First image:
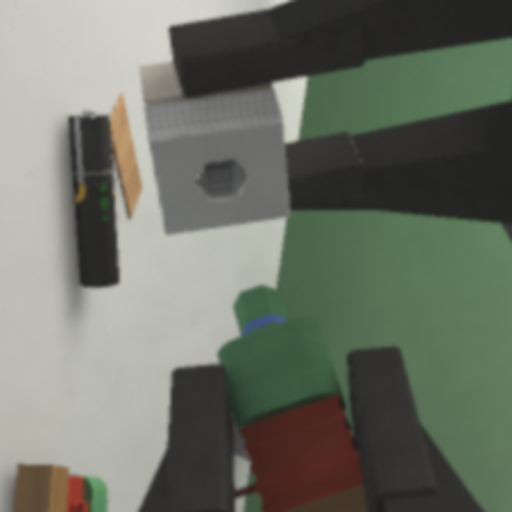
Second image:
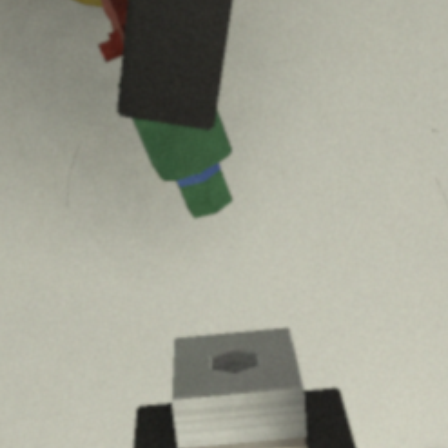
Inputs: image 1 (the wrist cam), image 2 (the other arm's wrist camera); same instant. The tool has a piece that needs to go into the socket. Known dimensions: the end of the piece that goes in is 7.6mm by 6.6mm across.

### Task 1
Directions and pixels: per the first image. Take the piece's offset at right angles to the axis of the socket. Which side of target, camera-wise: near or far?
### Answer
Far.

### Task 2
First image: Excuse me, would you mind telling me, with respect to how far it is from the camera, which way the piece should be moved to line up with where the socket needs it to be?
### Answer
Nearer the camera

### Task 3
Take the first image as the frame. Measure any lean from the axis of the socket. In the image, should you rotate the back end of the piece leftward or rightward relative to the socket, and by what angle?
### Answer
Leftward, 5°

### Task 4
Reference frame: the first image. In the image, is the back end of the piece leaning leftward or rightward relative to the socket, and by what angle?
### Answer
Rightward, 5°

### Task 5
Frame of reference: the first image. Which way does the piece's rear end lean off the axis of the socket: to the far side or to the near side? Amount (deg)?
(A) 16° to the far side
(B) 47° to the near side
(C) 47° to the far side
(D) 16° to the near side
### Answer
A

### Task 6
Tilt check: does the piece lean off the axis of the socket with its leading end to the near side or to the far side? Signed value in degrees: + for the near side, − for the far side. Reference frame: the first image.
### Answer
16

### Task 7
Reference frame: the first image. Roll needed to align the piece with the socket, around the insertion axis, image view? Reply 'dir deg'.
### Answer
cw 12
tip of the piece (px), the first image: (255, 297)
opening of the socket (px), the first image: (222, 181)
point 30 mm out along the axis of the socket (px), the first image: (246, 304)
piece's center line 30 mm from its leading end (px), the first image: (310, 477)
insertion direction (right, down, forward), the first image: [-0.16, -0.70, 0.70]
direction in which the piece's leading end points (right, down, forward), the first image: [-0.27, -0.84, 0.48]
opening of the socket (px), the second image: (234, 359)
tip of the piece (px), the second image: (210, 206)
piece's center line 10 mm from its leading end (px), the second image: (186, 146)
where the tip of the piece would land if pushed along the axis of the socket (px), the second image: (226, 364)
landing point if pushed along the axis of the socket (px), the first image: (232, 186)

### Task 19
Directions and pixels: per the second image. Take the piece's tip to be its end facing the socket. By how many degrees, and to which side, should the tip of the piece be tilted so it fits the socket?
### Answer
15° to the left

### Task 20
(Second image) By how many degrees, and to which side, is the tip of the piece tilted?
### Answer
15° to the right

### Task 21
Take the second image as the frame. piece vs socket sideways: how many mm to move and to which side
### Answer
1.4 mm, right

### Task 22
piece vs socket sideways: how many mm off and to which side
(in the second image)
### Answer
1.4 mm, left
